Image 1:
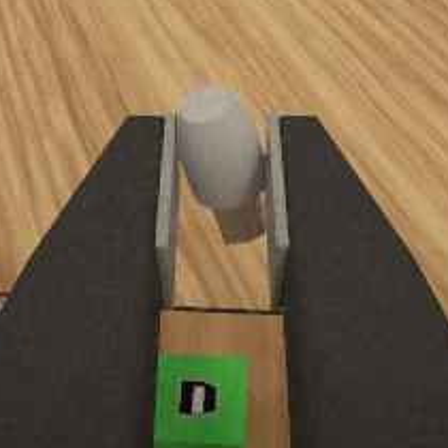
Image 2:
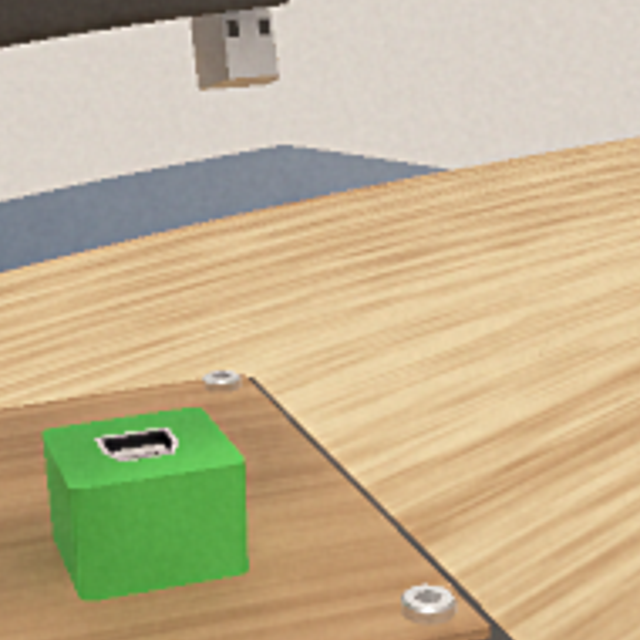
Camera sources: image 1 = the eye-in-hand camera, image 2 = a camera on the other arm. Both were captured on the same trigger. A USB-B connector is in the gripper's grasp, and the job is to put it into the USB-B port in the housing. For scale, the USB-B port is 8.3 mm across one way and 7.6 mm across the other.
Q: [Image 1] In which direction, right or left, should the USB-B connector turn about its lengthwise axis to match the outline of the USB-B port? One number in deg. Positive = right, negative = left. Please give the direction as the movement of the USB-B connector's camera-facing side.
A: -3
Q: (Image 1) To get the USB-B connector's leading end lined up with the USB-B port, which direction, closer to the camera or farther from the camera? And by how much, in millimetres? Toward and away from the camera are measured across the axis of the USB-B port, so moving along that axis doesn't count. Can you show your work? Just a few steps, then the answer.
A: Image 1: bottom at (245, 225), USB-B port at (198, 397)
Image 2: bottom at (243, 83), USB-B port at (139, 445)
Let g be the gap along the axis, d the offset away from image 1's camera, and s the offset to the right in image 1
s ≈ 9.4 mm
In image 1 it looks 29.8 mm out along the axis: 0.45 g + 0.89 d - 0.06 s = 29.8
In image 2 it looks 39.0 mm out along the axis: 0.93 g + 0.1 d - 0.36 s = 39.0
Solving: g = 44.3 mm, d = 11.7 mm
Answer: Closer, 11.7 mm
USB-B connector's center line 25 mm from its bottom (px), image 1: (211, 123)
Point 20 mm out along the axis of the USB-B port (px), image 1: (195, 352)
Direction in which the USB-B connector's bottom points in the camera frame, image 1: [0.23, 0.75, 0.62]
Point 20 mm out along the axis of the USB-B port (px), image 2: (129, 289)
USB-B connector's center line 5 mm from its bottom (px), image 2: (238, 39)
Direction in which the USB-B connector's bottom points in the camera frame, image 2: [0.11, 0.95, 0.29]
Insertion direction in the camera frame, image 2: [0.02, 0.87, 0.49]
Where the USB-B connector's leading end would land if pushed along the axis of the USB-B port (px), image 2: (254, 455)
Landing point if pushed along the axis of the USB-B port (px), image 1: (240, 352)
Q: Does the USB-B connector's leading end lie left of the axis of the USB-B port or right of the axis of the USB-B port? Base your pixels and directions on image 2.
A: Right
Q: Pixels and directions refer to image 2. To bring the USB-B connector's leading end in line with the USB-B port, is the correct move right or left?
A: Left
